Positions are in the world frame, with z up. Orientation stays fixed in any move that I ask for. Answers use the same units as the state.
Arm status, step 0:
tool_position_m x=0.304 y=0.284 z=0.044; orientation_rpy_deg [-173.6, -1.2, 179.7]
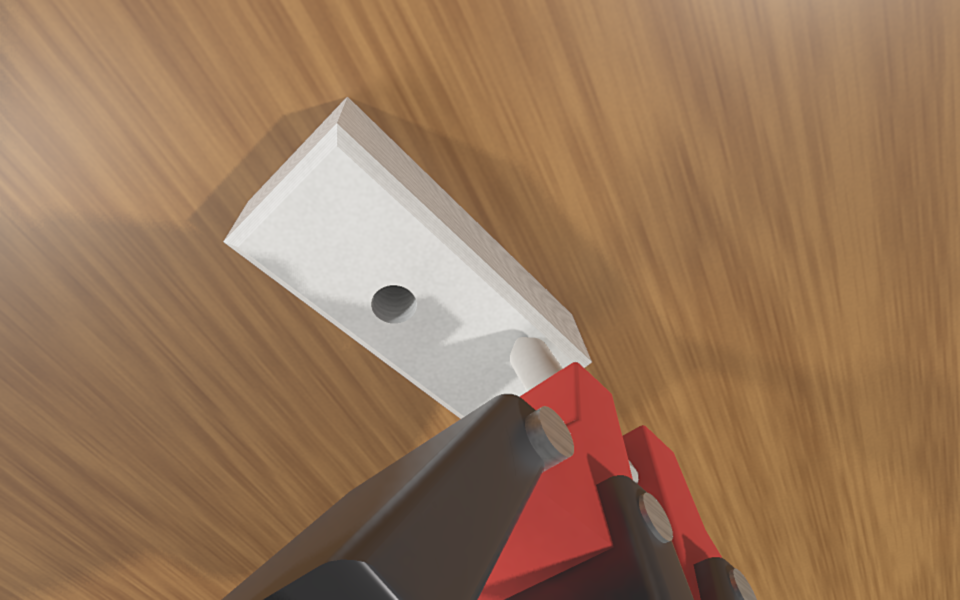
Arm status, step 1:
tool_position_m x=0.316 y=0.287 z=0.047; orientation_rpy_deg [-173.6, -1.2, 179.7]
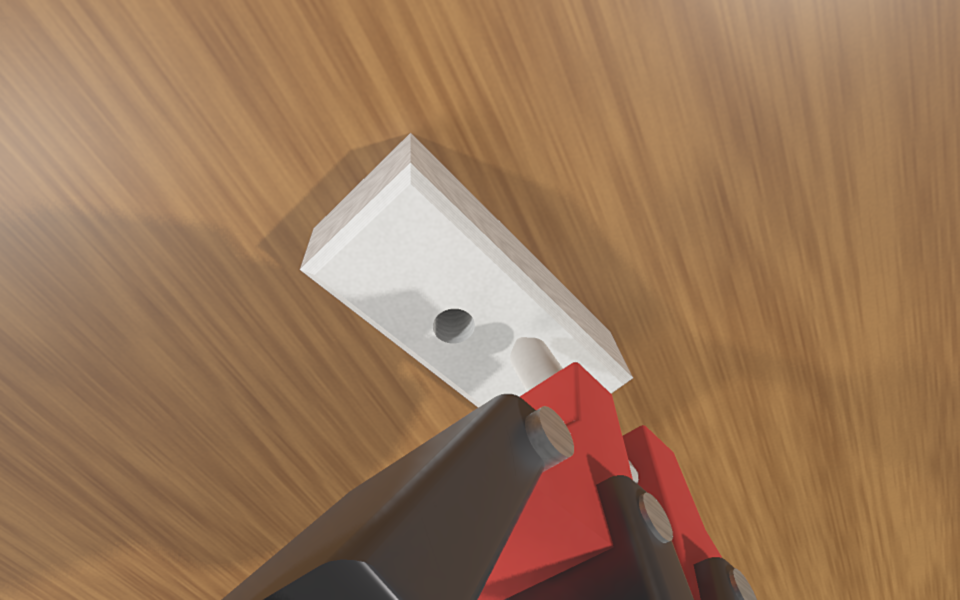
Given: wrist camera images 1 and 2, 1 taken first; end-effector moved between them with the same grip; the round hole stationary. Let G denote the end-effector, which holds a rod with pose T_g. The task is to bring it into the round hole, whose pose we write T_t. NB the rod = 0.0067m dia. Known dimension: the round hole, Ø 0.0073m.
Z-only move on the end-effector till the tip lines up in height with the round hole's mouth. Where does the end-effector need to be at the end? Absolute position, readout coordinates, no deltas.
x=0.316 y=0.287 z=0.043

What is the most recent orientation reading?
[-173.6, -1.2, 179.7]

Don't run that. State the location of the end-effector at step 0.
x=0.304 y=0.284 z=0.044

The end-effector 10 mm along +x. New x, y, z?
x=0.326 y=0.287 z=0.047
